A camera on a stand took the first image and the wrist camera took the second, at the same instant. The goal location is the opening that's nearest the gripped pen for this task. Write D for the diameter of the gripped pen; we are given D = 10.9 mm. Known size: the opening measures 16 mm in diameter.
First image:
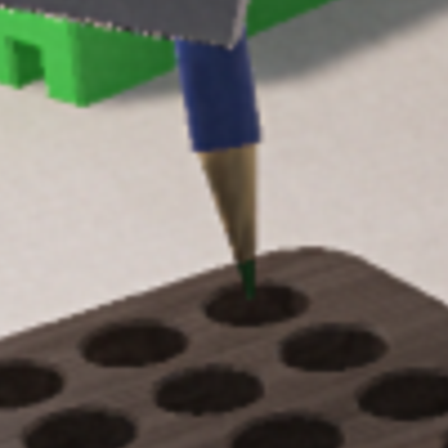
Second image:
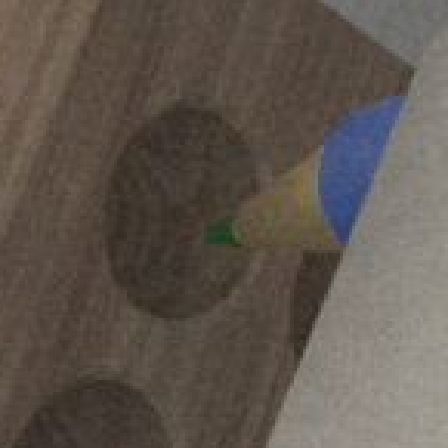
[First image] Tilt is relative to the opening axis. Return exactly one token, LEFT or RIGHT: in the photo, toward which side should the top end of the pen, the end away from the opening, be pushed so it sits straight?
RIGHT

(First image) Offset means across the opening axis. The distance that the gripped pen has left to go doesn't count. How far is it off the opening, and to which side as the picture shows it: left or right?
0.8 mm to the left

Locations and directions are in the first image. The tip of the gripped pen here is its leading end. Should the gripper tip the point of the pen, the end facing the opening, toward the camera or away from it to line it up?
Away from it

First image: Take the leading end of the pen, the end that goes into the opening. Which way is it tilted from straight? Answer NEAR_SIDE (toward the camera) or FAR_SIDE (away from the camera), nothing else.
NEAR_SIDE

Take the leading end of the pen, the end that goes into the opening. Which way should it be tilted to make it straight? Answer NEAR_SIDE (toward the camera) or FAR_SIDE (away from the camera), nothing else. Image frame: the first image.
FAR_SIDE

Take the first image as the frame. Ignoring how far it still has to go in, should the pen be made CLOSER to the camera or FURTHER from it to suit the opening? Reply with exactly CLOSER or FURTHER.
FURTHER

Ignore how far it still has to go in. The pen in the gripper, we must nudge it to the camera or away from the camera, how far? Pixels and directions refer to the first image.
Away from the camera, 1.5 mm.

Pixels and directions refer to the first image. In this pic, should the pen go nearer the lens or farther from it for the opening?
Farther
